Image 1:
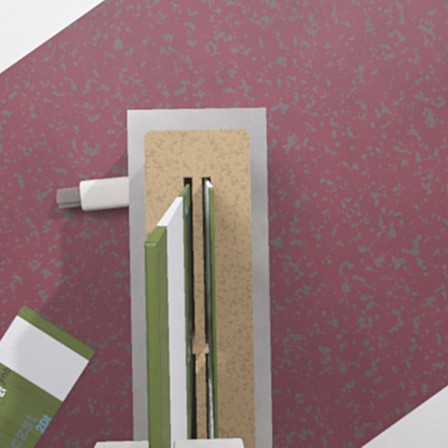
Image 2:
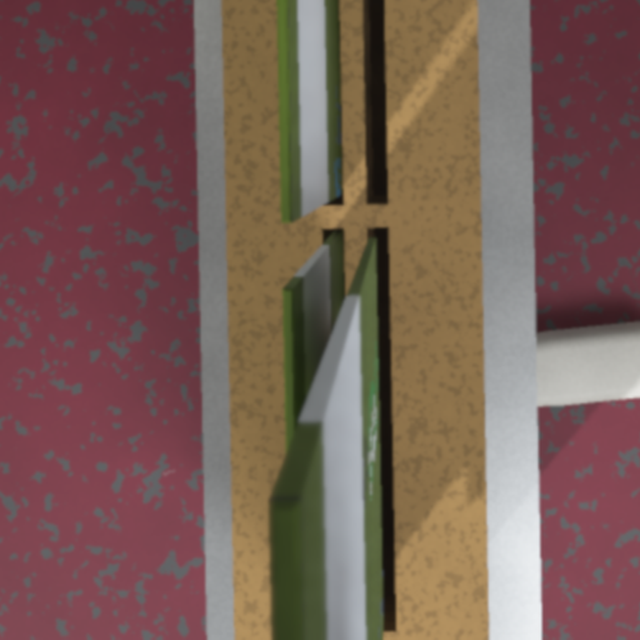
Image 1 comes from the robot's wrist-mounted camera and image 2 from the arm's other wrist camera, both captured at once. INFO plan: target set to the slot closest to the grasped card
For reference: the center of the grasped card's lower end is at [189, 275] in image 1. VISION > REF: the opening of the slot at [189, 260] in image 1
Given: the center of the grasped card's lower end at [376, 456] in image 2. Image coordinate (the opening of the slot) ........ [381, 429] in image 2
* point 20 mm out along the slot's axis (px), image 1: [187, 278]
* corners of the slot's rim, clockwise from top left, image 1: [183, 177], [192, 177], [195, 344], [186, 344]
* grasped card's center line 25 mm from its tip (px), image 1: [187, 306]
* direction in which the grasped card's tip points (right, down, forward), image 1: [-0.01, 0.00, 1.00]
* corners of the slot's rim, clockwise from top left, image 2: [366, 227], [389, 227], [396, 631], [374, 632]
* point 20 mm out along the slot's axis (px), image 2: [378, 480]
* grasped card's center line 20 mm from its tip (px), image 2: [371, 521]
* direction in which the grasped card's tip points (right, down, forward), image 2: [-0.01, -0.01, 1.00]
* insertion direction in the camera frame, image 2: [-0.01, 0.00, 1.00]
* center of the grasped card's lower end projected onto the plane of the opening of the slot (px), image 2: [378, 424]
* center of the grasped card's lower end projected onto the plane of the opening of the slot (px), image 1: [190, 263]

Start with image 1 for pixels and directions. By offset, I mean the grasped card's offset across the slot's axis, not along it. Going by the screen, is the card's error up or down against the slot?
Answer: The error is down on the screen.

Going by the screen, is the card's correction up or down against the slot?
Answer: The correction is up on the screen.

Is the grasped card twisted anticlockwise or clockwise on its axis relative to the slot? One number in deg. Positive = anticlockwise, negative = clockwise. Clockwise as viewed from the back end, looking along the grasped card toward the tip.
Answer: 0
